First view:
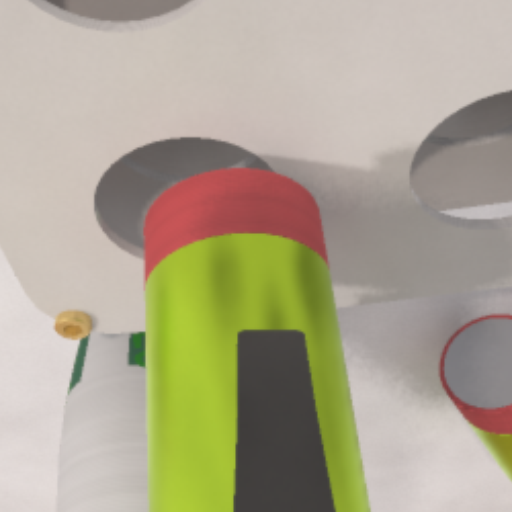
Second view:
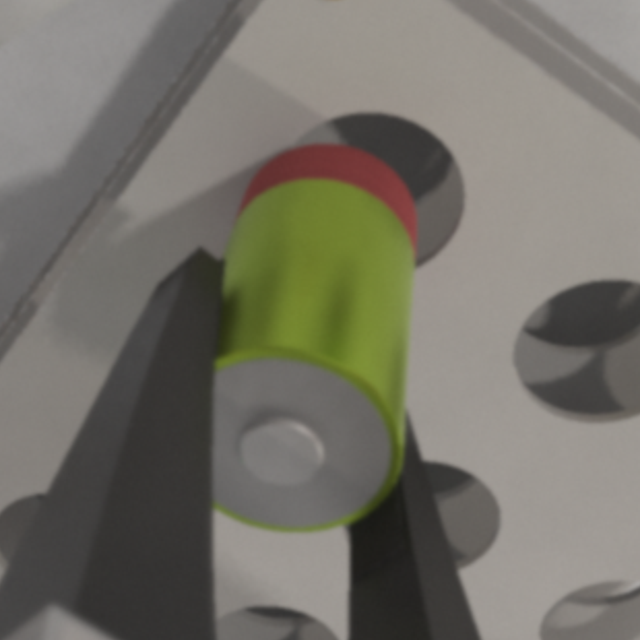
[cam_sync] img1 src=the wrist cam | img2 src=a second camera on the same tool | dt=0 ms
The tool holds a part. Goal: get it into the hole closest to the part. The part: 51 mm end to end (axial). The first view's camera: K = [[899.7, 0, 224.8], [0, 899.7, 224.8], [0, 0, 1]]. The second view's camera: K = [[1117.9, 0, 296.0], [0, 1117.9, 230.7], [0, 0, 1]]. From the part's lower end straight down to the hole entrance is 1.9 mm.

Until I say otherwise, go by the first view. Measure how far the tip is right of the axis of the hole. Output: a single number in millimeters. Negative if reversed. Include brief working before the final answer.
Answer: Tip at [232, 224], hole at [189, 207]
Gap along the axis ≈ 1.9 mm
Pushed straight in, it lands at [231, 215]
Its miss has a component of 41.5 px right
Scale that way ≈ 6.77 px/mm
Offset = 41.5 / 6.77 = 6.1 mm
So: 6.1
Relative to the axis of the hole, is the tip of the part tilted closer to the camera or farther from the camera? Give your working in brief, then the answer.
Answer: If it were straight, the part would be seen about 49° from end-on
It's seen about 52° from end-on
Its back end leans 52 - 49 = 3° farther from the camera, so its tip points closer to the camera
So: Closer
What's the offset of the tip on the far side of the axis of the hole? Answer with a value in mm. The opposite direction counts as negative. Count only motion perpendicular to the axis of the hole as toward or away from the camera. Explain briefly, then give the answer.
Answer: The first view: tip at [232, 224], hole at [189, 207]
The second view: tip at [328, 222], hole at [368, 199]
Let g be the gap along the axis, d the offset away from the first view's camera, and s the offset to the right in the first view
s ≈ 6.1 mm
In the first view it looks 2.7 mm out along the axis: 0.74 g + 0.68 d - 0.02 s = 2.7
In the second view it looks 3.4 mm out along the axis: 0.49 g - 0.61 d + 0.62 s = 3.4
Solving: g = 1.9 mm, d = 2.1 mm
So: 2.1
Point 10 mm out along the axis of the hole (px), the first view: [190, 260]
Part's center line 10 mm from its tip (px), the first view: [237, 280]
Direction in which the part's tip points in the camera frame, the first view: [-0.07, -0.79, 0.62]
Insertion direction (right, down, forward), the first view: [-0.04, -0.75, 0.66]
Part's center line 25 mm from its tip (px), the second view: [308, 317]
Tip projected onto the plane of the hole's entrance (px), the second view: [328, 216]
